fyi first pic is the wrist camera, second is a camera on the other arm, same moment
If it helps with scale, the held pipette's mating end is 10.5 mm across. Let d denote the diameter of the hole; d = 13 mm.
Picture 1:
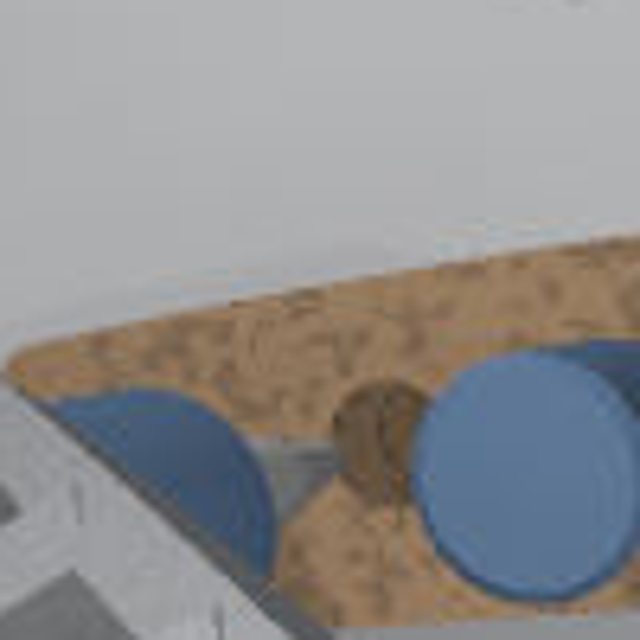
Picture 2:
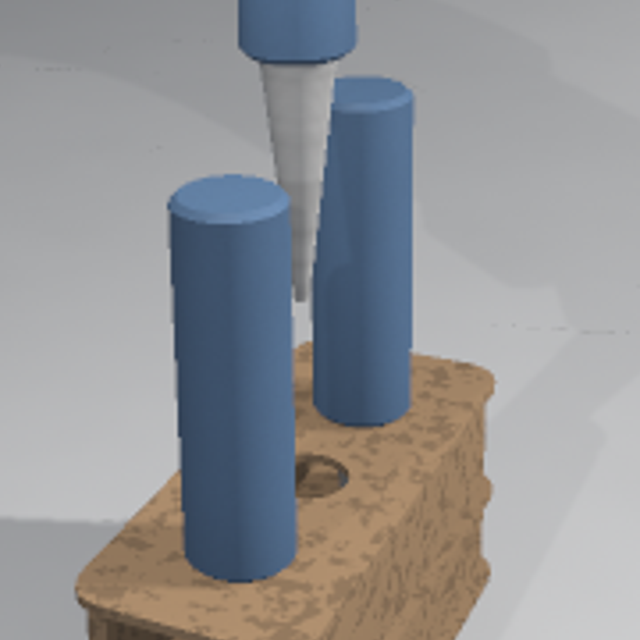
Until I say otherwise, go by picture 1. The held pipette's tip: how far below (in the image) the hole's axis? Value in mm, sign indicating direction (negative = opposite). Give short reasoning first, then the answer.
Tip at [336, 457], hole at [390, 445]
Gap along the axis ≈ 30.9 mm
Pushed straight in, it lands at [422, 426]
Its miss has a component of 23.7 px up in the image
Scale that way ≈ 9.92 px/mm
Offset = 23.7 / 9.92 = 2.4 mm
Answer: -2.4
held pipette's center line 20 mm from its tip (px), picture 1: [252, 487]
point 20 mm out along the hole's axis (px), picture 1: [334, 466]
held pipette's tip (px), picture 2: [301, 299]
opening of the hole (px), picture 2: [305, 475]
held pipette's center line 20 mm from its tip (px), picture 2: [299, 166]
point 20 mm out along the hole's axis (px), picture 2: [303, 355]
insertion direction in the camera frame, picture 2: [0.05, 0.94, 0.35]
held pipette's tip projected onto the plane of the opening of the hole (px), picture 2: [305, 489]
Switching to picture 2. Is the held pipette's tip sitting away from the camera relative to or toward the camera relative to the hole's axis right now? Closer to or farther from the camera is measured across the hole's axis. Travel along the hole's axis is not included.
toward
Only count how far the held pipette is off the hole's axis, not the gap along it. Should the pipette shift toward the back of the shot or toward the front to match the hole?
Toward the back
